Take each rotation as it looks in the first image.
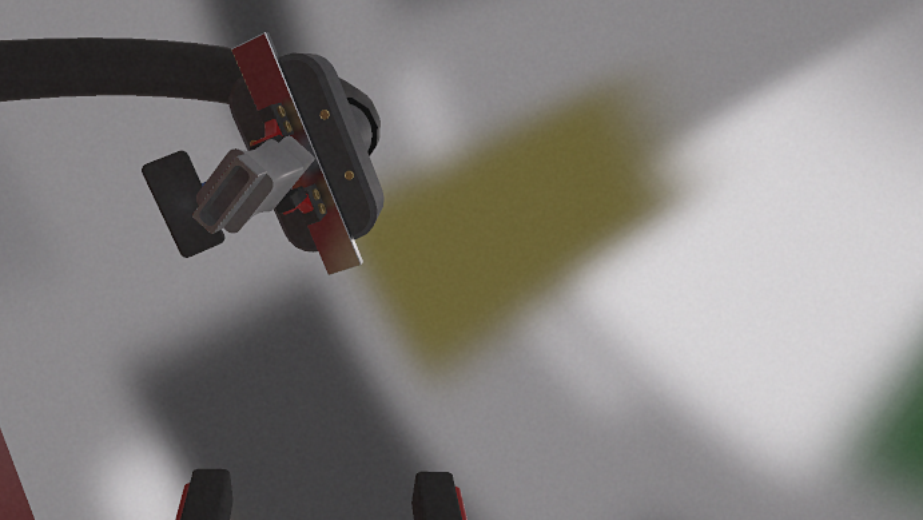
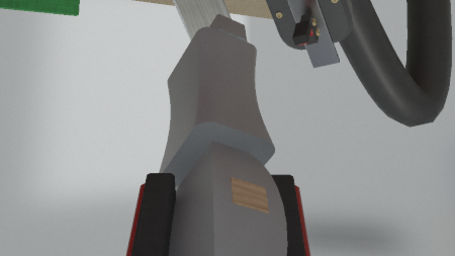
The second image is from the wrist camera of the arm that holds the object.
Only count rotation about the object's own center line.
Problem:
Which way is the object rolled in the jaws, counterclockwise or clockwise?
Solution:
counterclockwise
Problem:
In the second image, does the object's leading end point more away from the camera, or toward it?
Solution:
away
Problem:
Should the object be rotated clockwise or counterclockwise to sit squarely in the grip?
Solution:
clockwise
